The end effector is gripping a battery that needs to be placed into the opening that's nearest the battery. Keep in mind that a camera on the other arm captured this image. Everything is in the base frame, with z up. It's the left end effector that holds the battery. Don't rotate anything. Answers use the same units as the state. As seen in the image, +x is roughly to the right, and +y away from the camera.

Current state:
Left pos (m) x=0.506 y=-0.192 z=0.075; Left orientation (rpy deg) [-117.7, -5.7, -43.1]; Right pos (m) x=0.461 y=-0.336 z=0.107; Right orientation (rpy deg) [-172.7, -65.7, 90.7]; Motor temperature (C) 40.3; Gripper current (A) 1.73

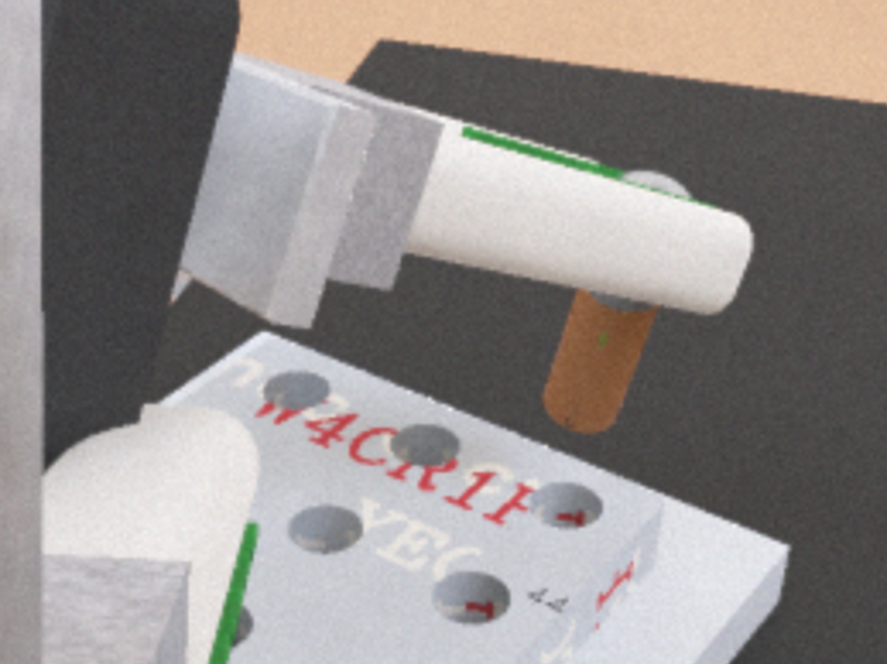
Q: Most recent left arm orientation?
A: [-117.7, -5.7, -43.1]

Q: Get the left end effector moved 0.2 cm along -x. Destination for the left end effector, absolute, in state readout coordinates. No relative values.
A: x=0.504 y=-0.192 z=0.075
